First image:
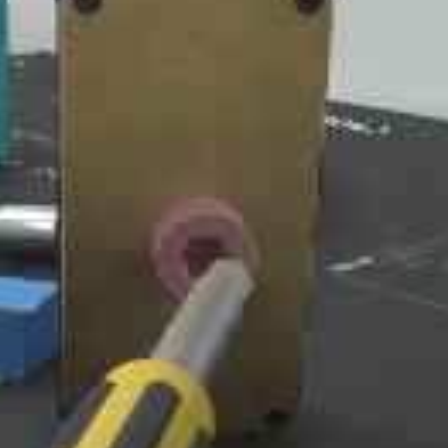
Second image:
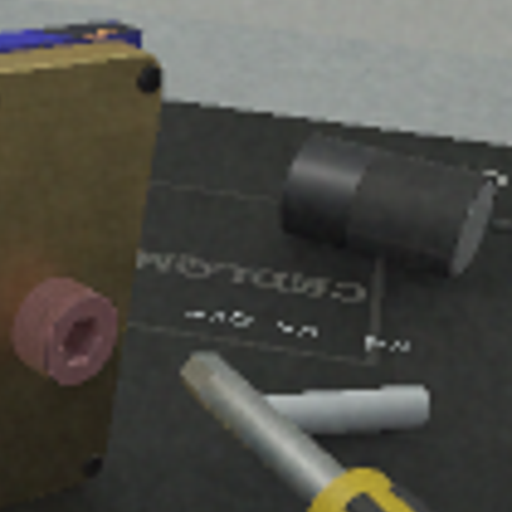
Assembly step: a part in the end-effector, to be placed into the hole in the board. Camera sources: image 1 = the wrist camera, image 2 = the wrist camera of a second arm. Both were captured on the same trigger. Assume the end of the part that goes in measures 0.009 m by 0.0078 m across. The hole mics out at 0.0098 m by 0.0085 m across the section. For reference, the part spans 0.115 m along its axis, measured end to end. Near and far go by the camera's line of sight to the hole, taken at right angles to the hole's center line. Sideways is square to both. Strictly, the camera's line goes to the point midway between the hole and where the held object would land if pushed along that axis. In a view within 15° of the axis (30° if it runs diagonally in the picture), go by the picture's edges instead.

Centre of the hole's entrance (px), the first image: (205, 261)
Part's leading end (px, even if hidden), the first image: (228, 280)
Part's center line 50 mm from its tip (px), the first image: (165, 394)
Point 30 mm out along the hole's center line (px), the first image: (222, 312)
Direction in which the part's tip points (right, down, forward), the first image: [0.28, -0.40, 0.87]
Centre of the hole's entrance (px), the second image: (82, 341)
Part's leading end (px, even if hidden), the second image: (198, 370)
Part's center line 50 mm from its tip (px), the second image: (326, 489)
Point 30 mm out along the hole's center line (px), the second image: (175, 396)
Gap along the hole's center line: 35.0 mm
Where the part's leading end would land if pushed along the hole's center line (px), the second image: (87, 308)
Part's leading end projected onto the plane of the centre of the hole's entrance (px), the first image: (207, 224)
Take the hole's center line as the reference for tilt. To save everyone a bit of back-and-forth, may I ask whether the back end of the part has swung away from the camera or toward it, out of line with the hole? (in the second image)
Toward
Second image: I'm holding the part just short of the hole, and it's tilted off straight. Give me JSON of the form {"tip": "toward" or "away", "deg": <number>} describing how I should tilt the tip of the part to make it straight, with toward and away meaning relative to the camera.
{"tip": "toward", "deg": 14}
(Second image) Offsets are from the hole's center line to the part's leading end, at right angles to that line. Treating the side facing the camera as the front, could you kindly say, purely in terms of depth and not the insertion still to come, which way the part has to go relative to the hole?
Toward the back
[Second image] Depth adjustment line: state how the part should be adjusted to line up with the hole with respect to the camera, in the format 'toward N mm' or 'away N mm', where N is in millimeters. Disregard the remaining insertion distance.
away 4.0 mm
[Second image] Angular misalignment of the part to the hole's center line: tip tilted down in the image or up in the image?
Up
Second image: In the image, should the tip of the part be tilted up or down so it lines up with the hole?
down
